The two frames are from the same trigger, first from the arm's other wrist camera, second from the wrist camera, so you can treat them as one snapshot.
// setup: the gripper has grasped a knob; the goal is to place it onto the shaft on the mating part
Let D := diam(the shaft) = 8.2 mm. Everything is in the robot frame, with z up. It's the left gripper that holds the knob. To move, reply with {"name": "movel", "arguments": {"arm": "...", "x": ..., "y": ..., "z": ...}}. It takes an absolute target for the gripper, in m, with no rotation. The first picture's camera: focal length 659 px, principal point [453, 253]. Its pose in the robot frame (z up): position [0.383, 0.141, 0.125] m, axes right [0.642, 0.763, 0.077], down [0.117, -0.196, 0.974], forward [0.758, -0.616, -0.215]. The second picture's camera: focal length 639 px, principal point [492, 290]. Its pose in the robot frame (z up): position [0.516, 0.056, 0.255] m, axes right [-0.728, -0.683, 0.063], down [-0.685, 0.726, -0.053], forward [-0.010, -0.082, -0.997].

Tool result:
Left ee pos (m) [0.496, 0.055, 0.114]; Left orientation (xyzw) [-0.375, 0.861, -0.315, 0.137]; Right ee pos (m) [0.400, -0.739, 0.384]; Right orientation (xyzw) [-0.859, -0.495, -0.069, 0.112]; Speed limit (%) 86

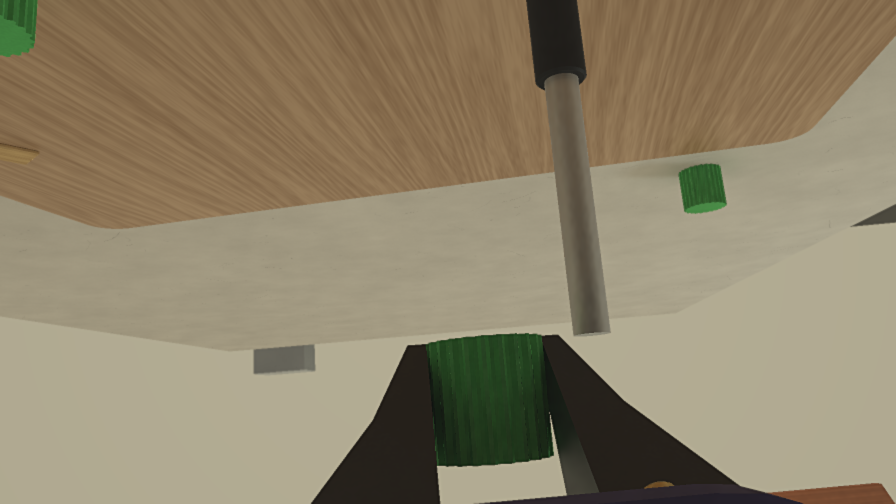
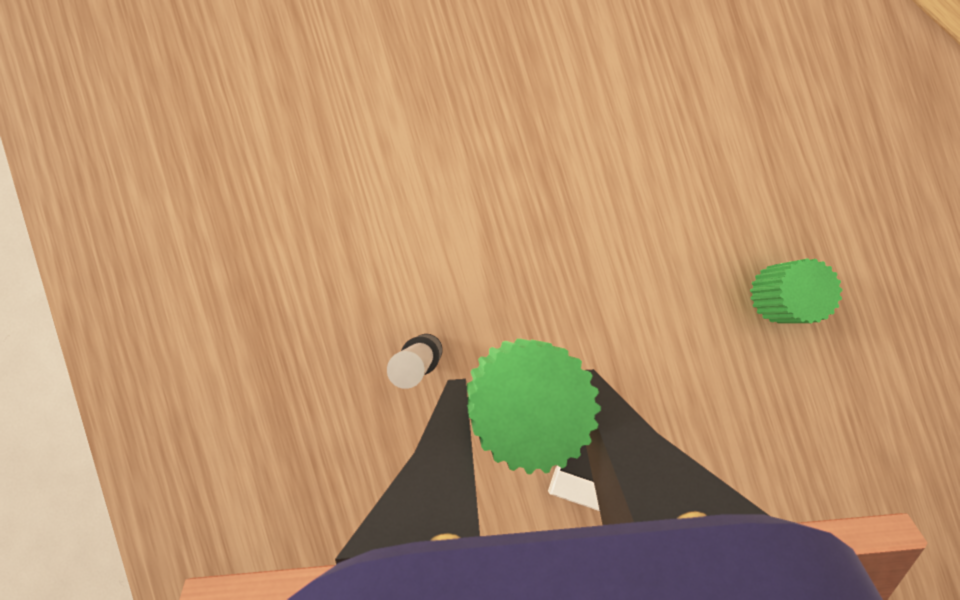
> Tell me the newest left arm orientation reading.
[-0.375, 0.861, -0.315, 0.137]

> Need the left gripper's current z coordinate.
0.114 m
